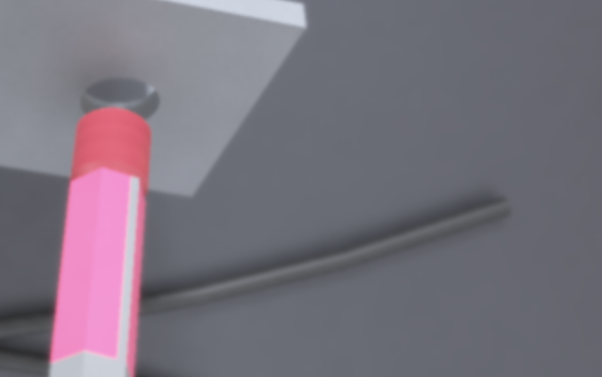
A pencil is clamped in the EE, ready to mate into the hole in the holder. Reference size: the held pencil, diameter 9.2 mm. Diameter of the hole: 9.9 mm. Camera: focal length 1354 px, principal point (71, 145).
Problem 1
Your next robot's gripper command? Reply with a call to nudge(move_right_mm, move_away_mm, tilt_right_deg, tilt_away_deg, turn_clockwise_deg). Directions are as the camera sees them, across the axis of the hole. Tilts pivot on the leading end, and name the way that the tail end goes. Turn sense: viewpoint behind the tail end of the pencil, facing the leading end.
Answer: nudge(0.8, 0.1, 5, 5, 0)
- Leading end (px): (114, 127)
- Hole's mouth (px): (119, 102)
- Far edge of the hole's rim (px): (120, 125)
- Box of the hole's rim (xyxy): [80, 77, 159, 125]
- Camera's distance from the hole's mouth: 16.7 cm
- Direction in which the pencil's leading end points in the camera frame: [0.09, -0.76, 0.64]
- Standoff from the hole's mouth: 3.8 mm
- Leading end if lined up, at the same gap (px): (120, 127)
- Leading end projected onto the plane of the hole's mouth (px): (113, 102)
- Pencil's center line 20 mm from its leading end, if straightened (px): (117, 270)
